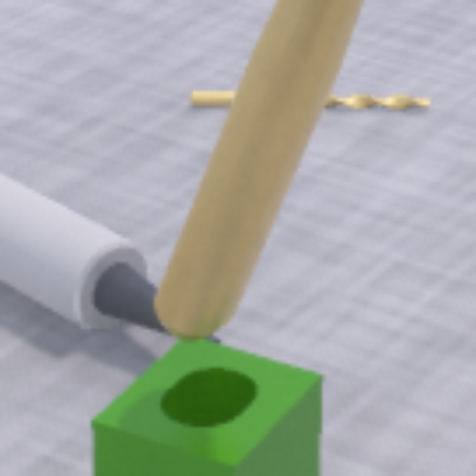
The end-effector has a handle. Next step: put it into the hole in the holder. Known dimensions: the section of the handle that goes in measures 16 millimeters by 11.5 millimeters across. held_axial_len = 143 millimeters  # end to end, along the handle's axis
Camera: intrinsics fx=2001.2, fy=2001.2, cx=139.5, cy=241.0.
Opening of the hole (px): [209, 396]
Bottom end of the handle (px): [187, 323]
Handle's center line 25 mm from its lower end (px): [236, 204]
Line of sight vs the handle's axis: 52.0°
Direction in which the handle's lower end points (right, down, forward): [-0.29, 0.75, 0.59]
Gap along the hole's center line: 1.20 cm
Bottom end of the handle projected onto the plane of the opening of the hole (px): [188, 386]
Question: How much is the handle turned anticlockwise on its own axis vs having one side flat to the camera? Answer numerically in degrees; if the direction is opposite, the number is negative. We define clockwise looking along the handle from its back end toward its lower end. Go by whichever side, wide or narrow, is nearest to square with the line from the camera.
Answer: -16.8
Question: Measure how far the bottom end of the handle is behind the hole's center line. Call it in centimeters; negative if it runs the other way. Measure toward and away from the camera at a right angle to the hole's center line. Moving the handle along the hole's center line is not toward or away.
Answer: 0.31
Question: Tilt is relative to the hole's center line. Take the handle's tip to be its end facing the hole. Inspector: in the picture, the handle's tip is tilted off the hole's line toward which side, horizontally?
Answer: Left
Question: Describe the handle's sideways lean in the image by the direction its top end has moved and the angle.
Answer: Right, 17.8°
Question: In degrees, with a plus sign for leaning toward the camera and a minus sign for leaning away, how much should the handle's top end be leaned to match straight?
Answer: -9.4°
